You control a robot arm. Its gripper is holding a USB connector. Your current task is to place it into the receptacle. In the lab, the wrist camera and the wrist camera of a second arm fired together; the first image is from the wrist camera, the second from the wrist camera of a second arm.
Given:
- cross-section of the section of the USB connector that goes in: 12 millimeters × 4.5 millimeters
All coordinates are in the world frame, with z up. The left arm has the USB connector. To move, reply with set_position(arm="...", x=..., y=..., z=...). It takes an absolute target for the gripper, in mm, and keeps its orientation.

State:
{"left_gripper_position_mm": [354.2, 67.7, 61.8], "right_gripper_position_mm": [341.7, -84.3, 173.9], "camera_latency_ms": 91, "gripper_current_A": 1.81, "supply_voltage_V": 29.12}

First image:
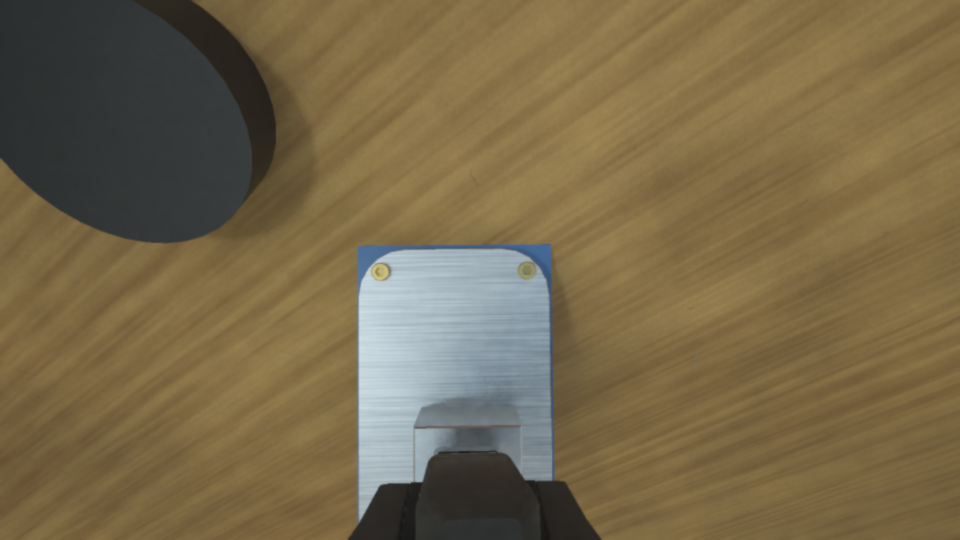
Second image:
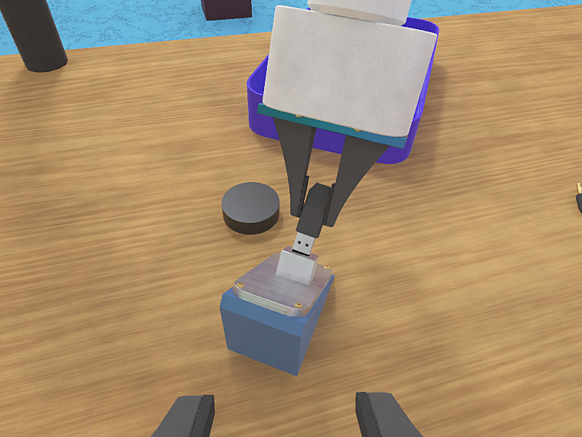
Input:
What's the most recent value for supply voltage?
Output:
29.12 V
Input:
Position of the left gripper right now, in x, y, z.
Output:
[354.2, 67.7, 61.8]
